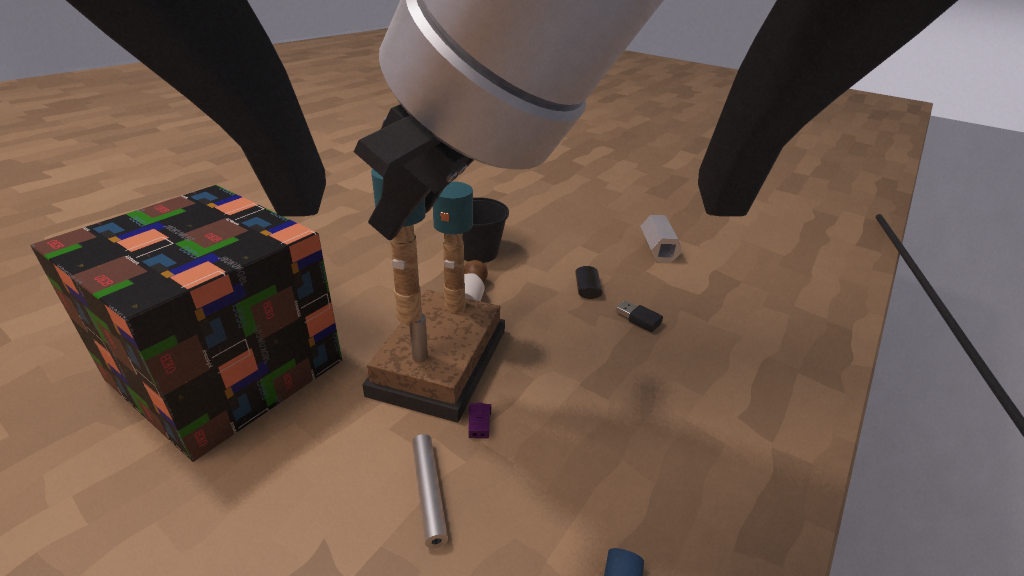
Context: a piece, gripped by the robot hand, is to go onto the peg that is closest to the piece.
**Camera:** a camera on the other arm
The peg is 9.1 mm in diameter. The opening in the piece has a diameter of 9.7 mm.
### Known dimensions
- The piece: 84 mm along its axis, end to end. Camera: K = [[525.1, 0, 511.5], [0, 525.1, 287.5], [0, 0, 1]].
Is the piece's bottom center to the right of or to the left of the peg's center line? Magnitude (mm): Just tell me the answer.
4.0 mm left
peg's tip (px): (417, 315)
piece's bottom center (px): (409, 315)
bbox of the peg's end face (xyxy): [411, 312, 422, 319]
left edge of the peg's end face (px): (411, 316)
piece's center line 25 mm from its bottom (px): (406, 277)
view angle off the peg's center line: 52°
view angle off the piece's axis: 52°

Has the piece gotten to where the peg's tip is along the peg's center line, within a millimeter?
yes
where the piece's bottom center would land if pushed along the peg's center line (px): (409, 316)
